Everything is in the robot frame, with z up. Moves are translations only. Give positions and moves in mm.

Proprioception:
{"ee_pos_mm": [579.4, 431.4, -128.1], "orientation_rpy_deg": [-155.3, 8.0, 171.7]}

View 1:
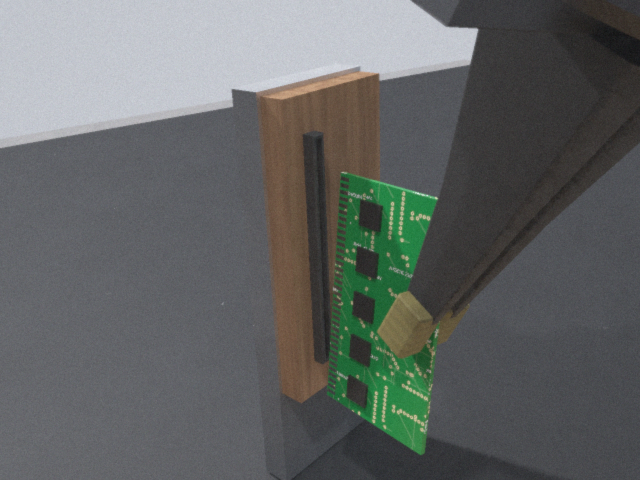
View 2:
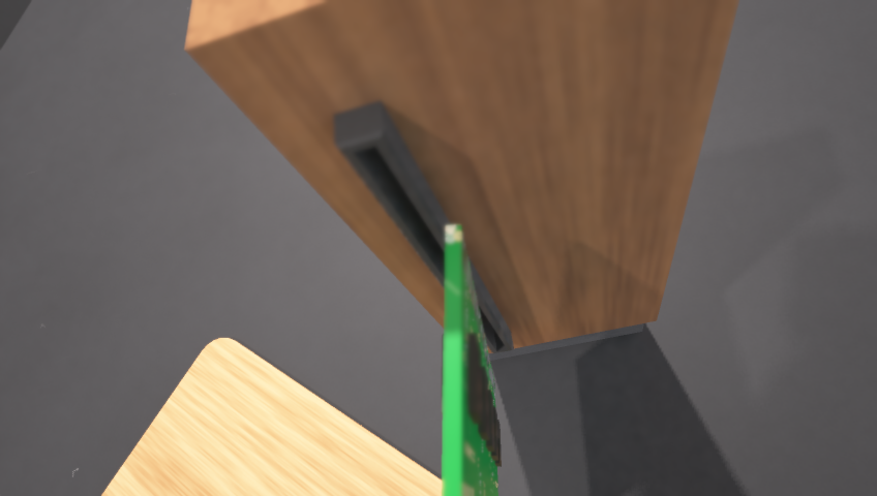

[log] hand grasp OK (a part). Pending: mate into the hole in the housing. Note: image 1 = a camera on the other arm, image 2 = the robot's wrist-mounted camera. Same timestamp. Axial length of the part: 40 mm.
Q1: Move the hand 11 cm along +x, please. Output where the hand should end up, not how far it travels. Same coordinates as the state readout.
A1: [689.4, 431.4, -128.1]
